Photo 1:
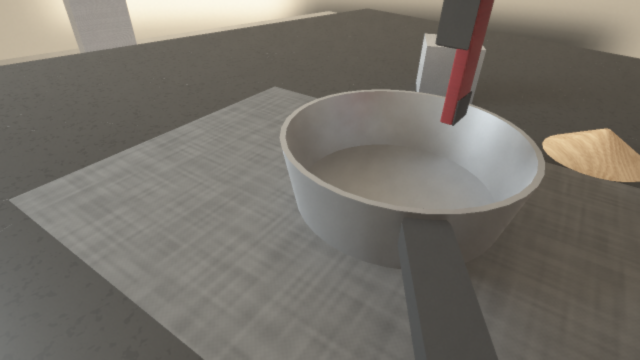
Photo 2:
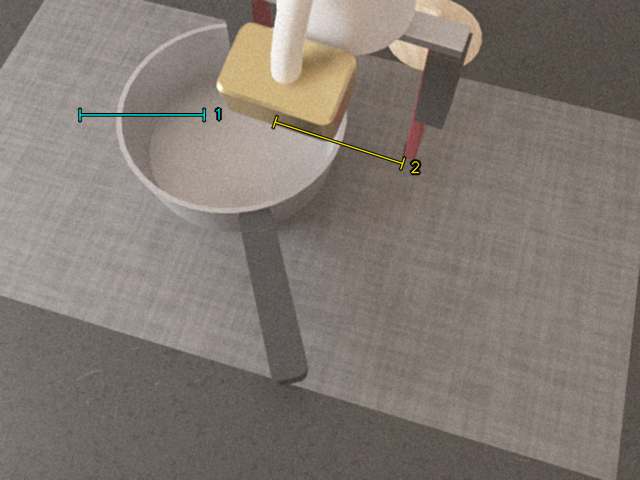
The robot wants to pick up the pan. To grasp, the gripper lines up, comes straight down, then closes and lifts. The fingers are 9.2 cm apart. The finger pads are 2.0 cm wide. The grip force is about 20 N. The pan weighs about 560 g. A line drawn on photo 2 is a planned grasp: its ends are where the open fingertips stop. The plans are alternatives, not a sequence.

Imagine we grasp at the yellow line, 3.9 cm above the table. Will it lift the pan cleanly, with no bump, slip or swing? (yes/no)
no

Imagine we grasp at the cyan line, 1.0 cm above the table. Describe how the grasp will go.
It swings in the fingers, since they grip too far from its center of mass.
